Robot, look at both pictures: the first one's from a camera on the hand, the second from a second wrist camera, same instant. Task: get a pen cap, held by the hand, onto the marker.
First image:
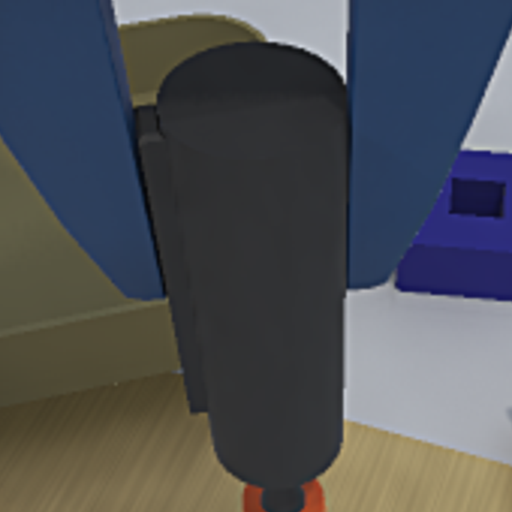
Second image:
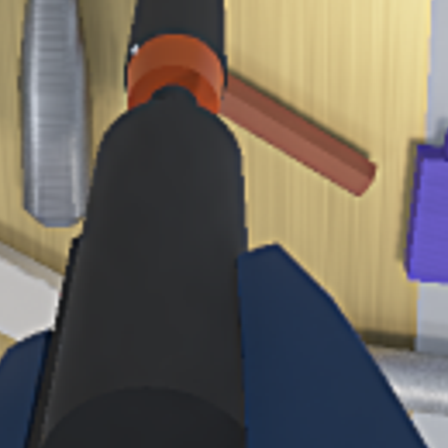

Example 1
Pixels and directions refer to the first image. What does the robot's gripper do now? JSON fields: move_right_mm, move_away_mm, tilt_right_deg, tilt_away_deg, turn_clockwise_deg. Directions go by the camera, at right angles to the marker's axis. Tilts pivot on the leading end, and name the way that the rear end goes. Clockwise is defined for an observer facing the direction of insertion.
{"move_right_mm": 0.0, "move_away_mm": 0.2, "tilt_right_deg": 0, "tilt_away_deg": 0, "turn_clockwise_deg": 0}
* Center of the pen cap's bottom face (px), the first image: (277, 436)
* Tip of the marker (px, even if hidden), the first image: (281, 475)
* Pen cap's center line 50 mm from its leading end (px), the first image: (256, 141)
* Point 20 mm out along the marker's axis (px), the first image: (274, 391)
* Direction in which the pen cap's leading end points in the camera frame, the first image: [-0.01, 0.55, 0.84]
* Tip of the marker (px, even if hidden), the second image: (171, 129)
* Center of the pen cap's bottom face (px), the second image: (169, 165)
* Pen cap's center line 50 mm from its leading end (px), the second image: (152, 439)
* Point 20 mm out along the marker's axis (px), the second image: (166, 203)
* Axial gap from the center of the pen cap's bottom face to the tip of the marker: 1.0 cm
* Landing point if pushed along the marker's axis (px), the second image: (171, 130)
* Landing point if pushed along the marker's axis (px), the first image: (281, 476)
